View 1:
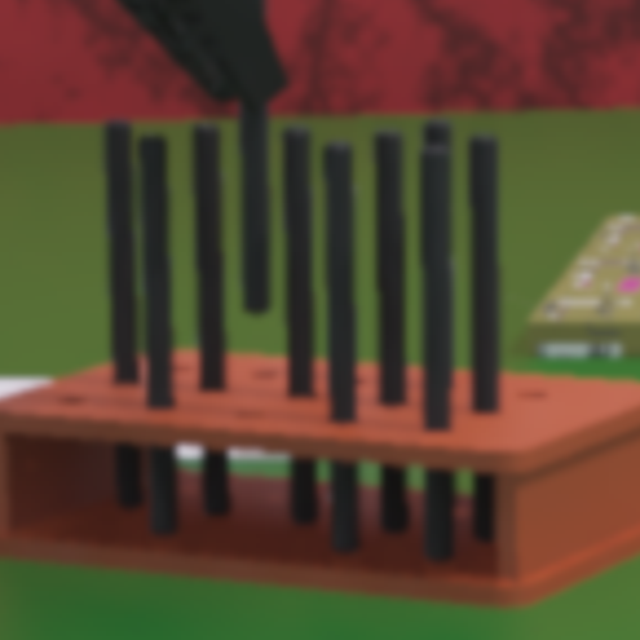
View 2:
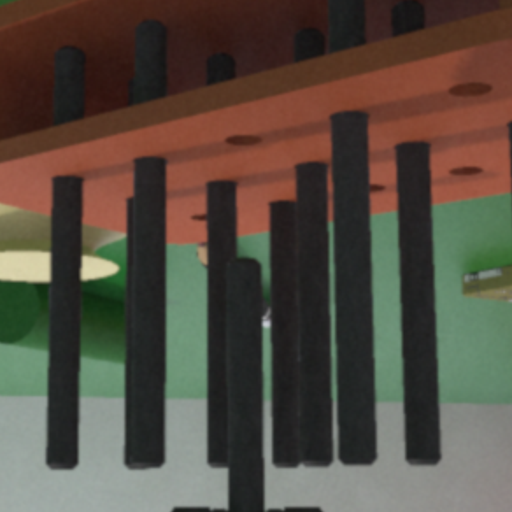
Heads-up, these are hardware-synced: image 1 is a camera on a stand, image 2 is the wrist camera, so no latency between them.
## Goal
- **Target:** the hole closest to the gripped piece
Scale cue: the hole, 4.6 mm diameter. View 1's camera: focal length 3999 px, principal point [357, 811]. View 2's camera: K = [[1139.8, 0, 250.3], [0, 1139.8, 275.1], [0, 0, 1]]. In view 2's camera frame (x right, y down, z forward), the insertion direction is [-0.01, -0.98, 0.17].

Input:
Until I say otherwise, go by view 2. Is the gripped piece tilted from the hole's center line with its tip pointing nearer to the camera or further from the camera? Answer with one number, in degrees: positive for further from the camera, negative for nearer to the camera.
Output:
-1
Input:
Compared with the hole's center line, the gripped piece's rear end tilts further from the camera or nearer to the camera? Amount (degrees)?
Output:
further, 1°
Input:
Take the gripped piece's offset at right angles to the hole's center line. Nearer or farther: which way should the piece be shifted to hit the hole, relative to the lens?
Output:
Nearer
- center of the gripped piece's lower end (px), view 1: [257, 313]
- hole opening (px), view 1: [251, 414]
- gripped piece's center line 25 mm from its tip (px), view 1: [254, 134]
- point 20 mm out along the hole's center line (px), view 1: [247, 273]
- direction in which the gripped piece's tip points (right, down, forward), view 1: [0.01, 0.96, 0.27]
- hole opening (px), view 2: [243, 140]
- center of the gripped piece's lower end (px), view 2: [244, 259]
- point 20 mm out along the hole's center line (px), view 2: [244, 304]
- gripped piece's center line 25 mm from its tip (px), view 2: [246, 471]
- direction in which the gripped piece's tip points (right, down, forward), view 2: [-0.01, -0.99, 0.16]
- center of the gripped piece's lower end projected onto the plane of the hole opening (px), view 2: [243, 143]
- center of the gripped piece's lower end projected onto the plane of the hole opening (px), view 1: [259, 413]
